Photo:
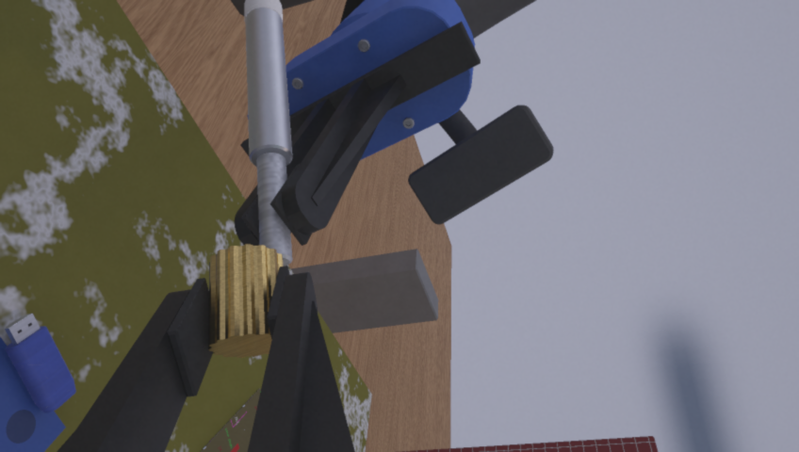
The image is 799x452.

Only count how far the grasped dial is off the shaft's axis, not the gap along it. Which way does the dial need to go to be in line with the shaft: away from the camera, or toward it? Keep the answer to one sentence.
It needs to go away from the camera.

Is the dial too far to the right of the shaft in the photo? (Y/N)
N
